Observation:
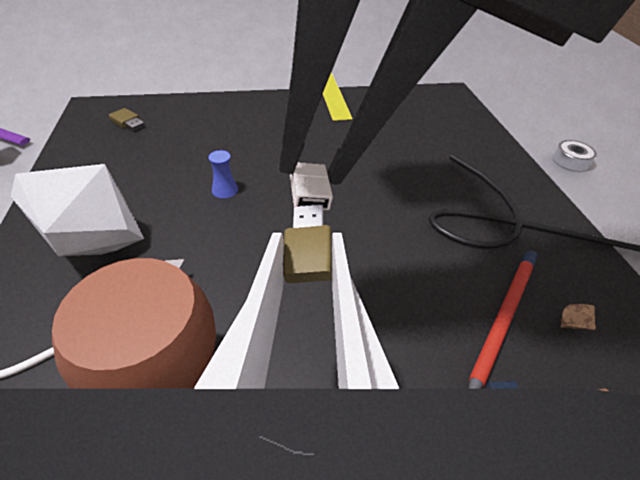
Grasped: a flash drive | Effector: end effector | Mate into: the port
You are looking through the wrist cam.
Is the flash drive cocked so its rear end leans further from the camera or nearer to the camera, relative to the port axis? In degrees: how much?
7° further
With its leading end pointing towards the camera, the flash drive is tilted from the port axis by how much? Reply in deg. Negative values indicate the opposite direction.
7
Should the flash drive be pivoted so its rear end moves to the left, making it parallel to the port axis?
No
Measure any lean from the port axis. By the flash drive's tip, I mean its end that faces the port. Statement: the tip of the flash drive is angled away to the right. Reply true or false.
true
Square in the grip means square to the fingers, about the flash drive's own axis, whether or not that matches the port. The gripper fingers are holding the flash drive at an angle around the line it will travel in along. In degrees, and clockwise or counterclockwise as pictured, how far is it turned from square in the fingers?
8 degrees, counterclockwise
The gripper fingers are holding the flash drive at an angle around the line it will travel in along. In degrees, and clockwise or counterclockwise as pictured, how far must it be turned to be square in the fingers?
8 degrees, clockwise
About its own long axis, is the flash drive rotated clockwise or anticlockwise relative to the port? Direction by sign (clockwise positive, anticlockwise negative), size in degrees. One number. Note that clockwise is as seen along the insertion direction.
-19
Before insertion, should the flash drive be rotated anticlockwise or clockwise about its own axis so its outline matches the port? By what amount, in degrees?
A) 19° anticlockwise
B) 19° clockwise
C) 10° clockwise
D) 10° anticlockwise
B
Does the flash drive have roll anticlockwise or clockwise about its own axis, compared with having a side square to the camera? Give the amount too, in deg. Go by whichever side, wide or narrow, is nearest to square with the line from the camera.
10° anticlockwise
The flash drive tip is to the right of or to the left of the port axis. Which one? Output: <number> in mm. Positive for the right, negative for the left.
-2.4
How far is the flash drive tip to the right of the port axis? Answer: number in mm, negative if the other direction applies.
-2.4
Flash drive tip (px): [308, 209]
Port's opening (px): [313, 202]
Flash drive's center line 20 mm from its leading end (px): [308, 248]
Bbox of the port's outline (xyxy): [298, 197, 328, 207]
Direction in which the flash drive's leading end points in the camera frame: [0.00, -0.82, 0.58]
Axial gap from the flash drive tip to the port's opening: 4.1 mm
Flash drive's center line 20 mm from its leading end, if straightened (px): [314, 243]
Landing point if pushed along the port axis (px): [307, 202]
